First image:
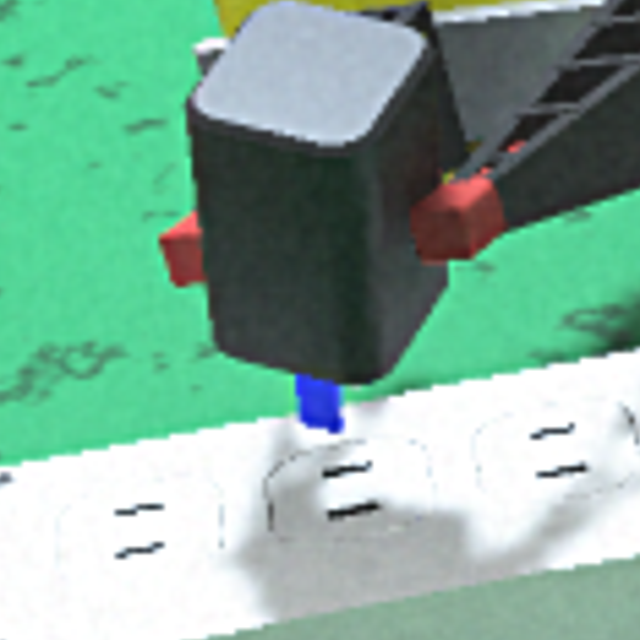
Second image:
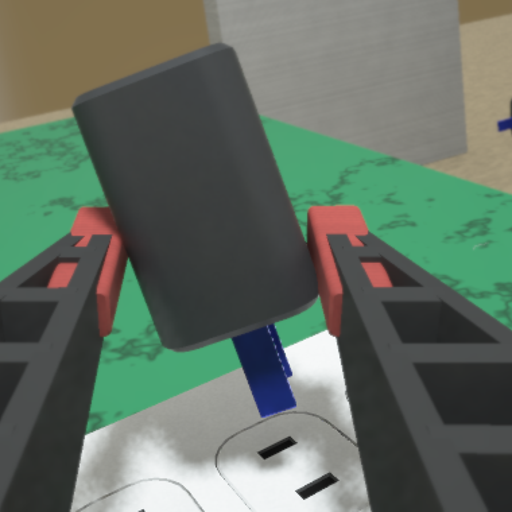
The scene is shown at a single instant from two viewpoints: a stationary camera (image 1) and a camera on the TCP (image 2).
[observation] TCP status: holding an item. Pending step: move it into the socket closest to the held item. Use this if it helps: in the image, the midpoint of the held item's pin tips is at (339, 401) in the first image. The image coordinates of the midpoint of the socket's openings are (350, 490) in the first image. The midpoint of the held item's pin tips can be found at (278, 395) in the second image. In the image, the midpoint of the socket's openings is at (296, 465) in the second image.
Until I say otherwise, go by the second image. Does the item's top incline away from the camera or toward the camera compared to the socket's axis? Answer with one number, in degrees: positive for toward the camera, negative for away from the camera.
-10

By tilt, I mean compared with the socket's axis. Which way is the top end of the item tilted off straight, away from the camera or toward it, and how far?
Away from the camera, 10 degrees

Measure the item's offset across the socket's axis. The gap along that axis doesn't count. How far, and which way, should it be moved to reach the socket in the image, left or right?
1 mm right

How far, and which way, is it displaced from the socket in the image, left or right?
1 mm left

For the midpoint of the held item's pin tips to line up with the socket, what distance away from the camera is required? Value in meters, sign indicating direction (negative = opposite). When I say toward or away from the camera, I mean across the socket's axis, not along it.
0.000

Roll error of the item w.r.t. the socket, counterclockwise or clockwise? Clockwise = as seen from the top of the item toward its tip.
Clockwise

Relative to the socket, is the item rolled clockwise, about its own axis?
Yes

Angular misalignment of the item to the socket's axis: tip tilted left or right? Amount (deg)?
Right, 12°

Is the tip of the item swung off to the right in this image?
Yes.
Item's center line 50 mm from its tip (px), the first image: (315, 132)
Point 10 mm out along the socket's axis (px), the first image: (337, 431)
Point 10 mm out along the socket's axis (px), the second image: (289, 418)
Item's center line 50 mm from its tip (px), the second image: (178, 129)
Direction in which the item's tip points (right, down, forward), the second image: [0.35, 0.94, 0.06]
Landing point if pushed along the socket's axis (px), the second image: (288, 467)
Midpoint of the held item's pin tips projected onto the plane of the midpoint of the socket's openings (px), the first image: (359, 489)

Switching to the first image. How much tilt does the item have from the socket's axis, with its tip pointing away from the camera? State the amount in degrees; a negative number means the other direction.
15

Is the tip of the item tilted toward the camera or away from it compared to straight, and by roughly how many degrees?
Away from the camera, 15°

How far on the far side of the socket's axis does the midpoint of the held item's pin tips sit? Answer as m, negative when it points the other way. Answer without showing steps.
-0.001
